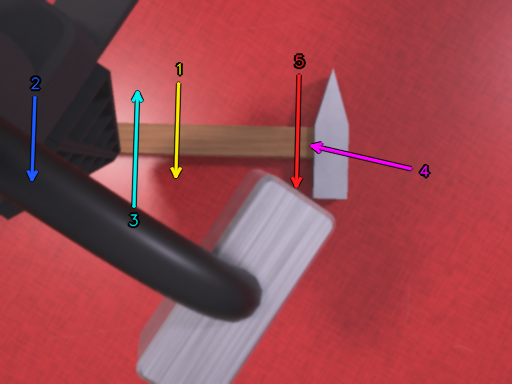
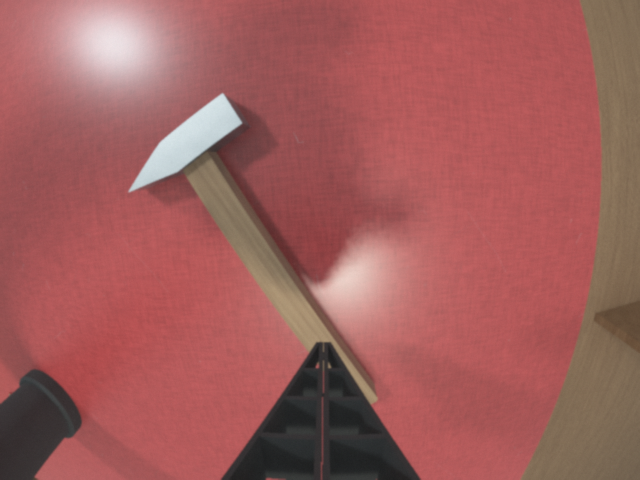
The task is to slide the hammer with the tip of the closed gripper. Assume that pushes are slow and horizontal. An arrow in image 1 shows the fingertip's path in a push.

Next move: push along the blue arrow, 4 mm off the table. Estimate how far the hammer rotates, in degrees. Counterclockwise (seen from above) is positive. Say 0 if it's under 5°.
14
